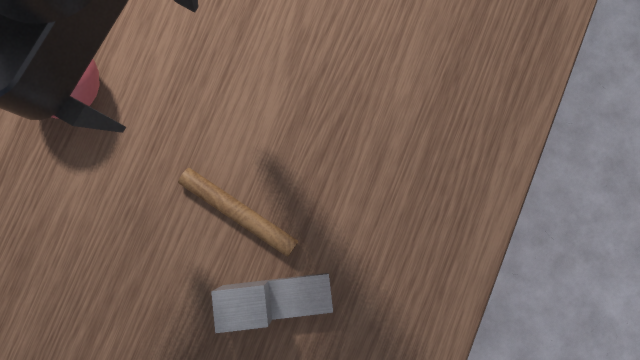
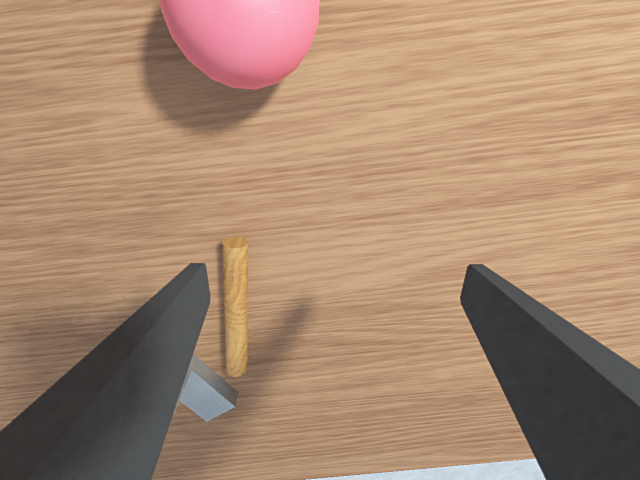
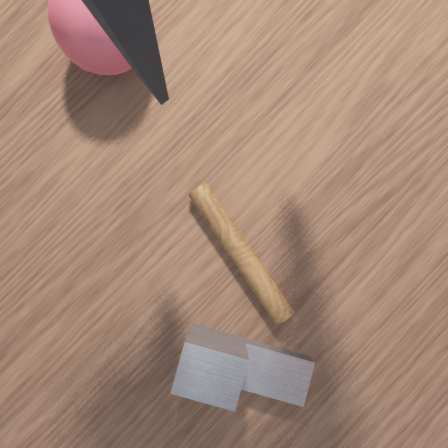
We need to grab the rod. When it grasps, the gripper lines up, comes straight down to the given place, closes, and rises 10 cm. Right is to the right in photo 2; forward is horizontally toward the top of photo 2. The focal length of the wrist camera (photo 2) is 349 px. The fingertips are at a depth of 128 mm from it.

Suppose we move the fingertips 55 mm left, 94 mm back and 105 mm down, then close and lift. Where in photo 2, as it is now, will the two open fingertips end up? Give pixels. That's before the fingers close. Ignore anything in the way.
[189, 311] and [314, 311]

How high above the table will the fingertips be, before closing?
3 mm

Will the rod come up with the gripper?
Yes

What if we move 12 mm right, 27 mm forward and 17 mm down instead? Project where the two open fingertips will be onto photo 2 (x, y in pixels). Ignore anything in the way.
[241, 195] and [489, 198]

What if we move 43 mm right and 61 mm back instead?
[325, 396] and [533, 395]

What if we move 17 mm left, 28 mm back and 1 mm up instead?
[175, 341] and [410, 341]

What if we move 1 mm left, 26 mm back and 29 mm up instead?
[192, 399] and [480, 397]

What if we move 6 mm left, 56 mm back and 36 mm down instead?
[229, 334] and [406, 334]

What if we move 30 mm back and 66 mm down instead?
[246, 262] and [409, 263]

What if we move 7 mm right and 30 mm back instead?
[236, 344] and [466, 344]

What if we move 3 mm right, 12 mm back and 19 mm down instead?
[231, 281] and [448, 282]
